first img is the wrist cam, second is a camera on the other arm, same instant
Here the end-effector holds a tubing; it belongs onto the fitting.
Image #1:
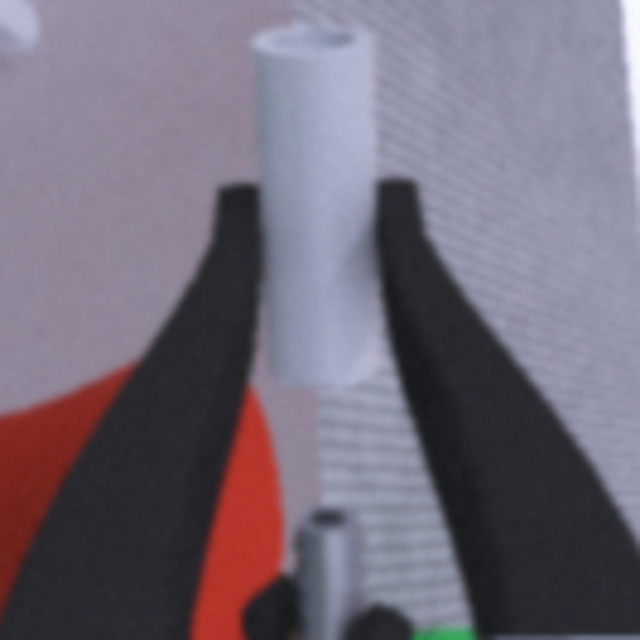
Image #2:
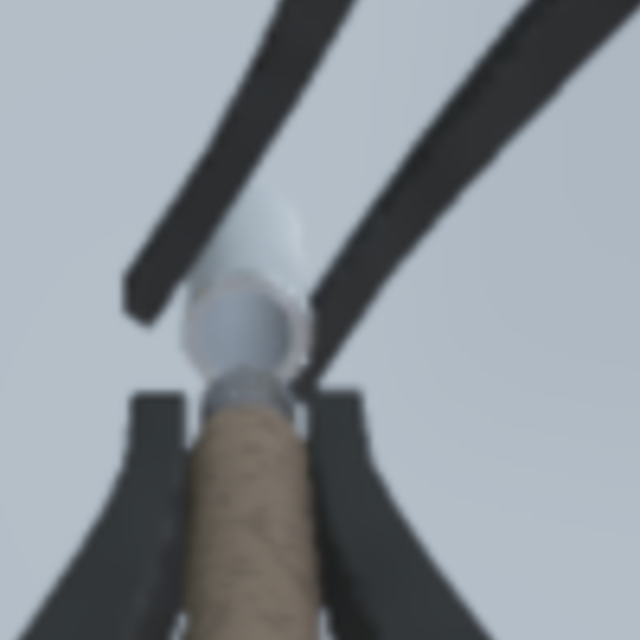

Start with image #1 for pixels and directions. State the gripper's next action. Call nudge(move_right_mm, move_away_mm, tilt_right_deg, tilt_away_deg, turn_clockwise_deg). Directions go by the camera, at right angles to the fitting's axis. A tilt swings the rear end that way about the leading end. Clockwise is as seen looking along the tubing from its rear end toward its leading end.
nudge(0.0, 0.2, 0, 0, 0)
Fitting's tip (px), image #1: (328, 518)
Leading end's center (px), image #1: (323, 367)
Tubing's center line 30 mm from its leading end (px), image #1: (314, 101)
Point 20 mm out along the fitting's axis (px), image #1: (322, 356)
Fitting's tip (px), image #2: (246, 401)
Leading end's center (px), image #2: (246, 335)
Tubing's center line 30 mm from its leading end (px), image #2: (244, 252)
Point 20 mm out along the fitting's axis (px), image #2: (245, 333)
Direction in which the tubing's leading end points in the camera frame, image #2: [0.01, 0.34, -0.94]
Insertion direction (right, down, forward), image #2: [0.01, 0.34, -0.94]
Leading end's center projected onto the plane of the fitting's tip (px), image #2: (247, 399)
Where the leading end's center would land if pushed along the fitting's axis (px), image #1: (328, 519)
